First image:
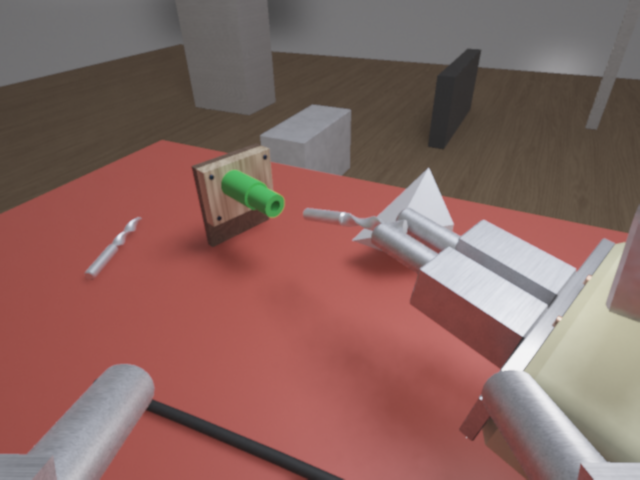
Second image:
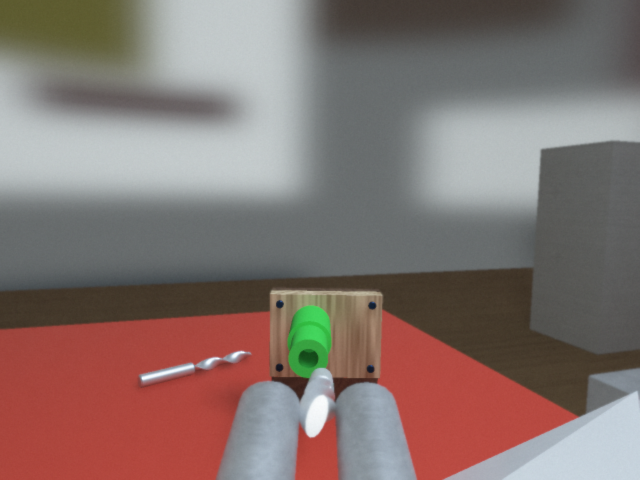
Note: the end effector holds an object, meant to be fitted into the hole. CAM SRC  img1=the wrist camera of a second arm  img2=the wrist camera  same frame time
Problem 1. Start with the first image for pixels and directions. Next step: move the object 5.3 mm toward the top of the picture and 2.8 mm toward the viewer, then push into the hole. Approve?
Not yet. That move goes the wrong way. Tilt the object's back end 12.0 degrees toward the bottom of the picture and 12.8 degrees away from the viewer, pivoting on its leading end. Move the object 5.3 mm toward the bottom of the picture and 2.8 mm toward the viewer. Then push it straight in.
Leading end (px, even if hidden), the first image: (306, 214)
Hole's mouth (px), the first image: (275, 206)
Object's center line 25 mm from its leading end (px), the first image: (331, 217)
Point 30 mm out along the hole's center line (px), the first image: (304, 221)
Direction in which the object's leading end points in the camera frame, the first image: [-0.65, -0.13, 0.75]
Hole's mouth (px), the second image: (308, 358)
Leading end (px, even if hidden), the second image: (321, 379)
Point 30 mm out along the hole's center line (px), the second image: (306, 387)
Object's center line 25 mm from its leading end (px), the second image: (320, 386)
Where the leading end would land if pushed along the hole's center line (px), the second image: (321, 354)
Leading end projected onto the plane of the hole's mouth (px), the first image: (281, 200)
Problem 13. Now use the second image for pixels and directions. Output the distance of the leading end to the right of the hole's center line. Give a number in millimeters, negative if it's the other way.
5.6
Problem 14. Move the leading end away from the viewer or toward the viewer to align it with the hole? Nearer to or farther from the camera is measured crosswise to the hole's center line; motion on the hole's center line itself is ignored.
Away
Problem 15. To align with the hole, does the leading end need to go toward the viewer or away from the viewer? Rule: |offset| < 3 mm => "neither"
neither
